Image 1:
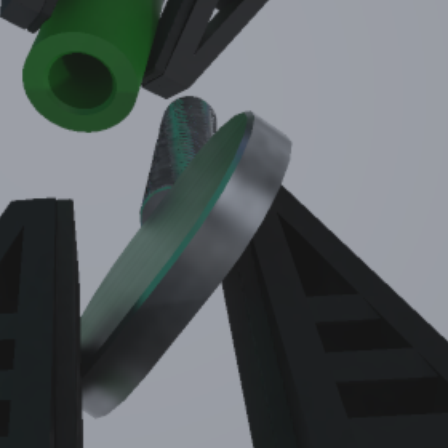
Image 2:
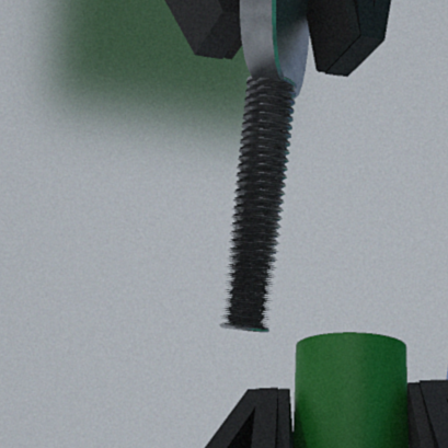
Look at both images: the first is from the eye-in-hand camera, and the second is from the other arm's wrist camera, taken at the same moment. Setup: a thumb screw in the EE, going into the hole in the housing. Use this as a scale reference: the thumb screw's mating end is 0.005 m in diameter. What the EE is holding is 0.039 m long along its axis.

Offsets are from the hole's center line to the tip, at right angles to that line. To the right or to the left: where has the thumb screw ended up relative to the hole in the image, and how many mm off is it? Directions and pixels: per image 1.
To the right, 11 mm

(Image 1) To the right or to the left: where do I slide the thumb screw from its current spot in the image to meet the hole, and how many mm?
To the left, 11 mm

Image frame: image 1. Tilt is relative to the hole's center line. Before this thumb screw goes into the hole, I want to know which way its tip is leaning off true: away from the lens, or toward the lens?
Away from the lens

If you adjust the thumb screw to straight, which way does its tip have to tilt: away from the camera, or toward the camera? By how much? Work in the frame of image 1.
Toward the camera, 17.8 degrees
